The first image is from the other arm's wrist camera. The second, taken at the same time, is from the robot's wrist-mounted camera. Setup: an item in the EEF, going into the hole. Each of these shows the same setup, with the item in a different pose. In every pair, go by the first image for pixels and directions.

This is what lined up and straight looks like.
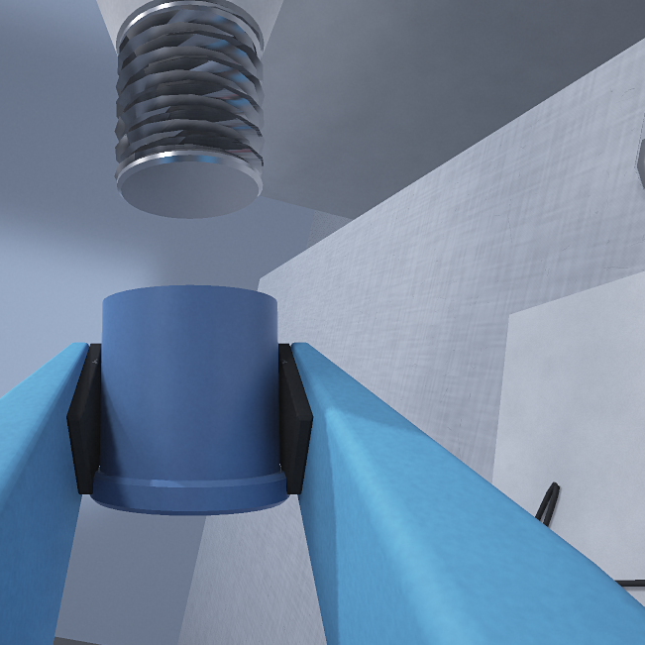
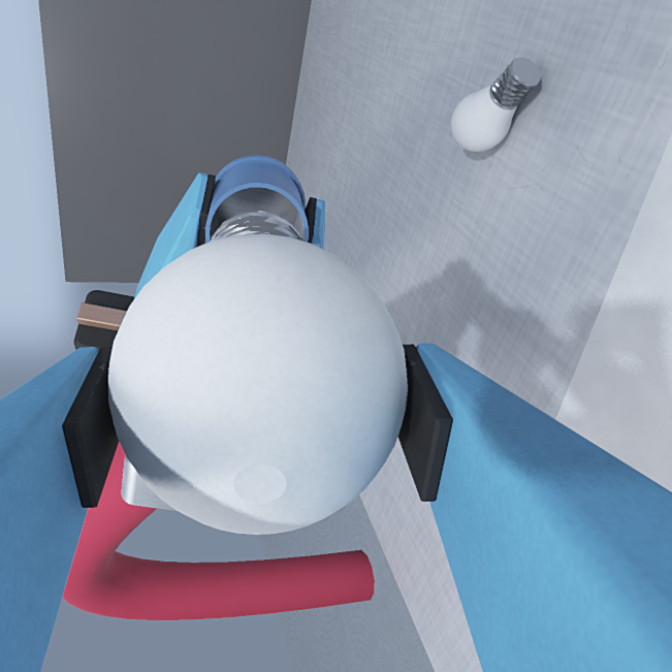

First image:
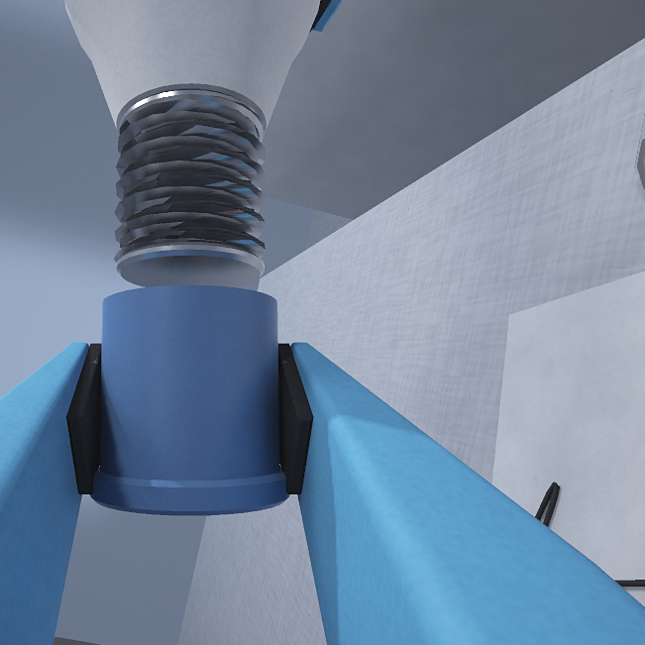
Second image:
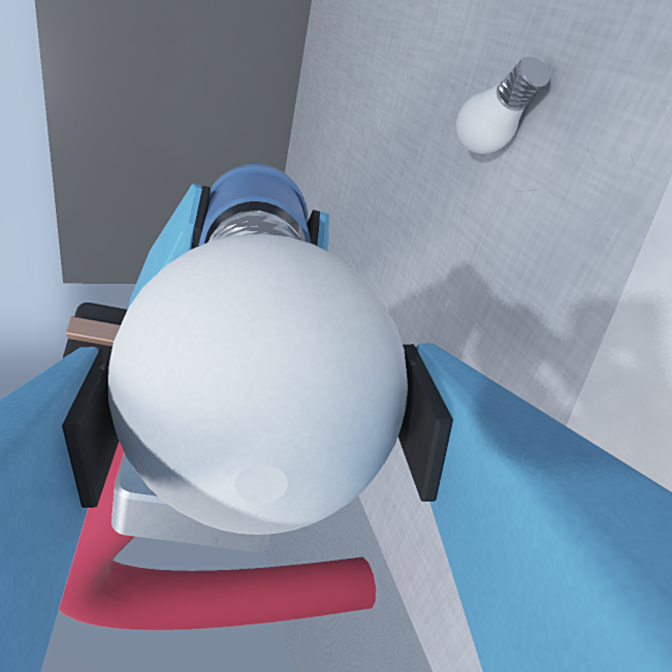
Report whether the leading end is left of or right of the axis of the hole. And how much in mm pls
0.1 mm right
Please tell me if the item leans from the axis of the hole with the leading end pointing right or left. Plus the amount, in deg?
0 degrees
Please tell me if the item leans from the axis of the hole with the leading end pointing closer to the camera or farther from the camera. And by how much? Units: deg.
0 degrees
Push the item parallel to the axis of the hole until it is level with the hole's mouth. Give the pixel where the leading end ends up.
(190, 305)

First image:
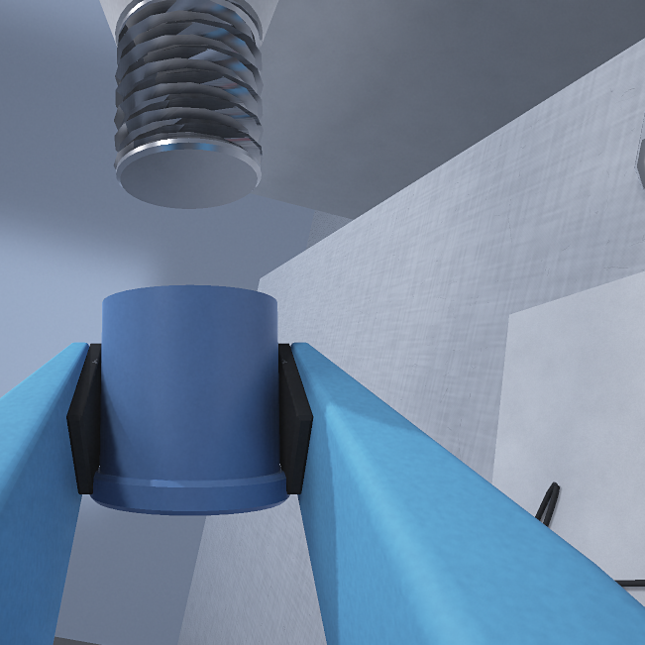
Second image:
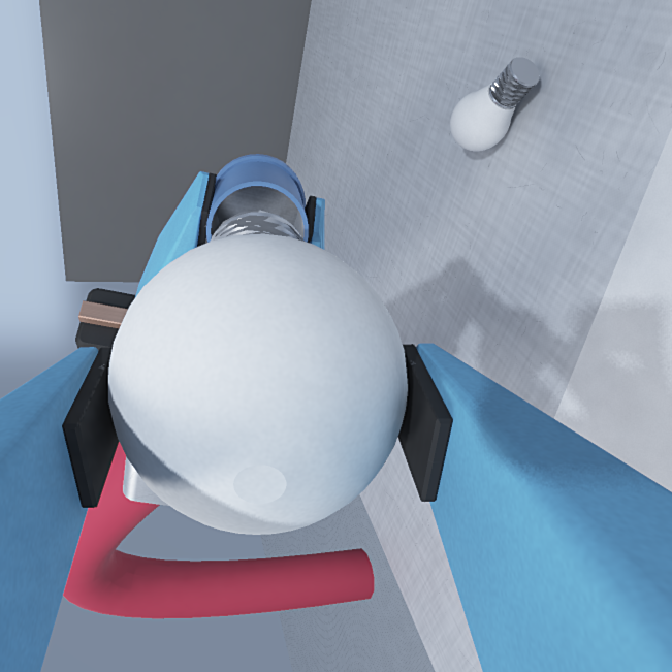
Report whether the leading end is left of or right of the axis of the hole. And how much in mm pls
0.2 mm left
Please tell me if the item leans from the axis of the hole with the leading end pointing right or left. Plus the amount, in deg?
0 degrees
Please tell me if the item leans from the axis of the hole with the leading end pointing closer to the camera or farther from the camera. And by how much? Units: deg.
0 degrees
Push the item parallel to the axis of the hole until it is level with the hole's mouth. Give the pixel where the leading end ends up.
(188, 305)
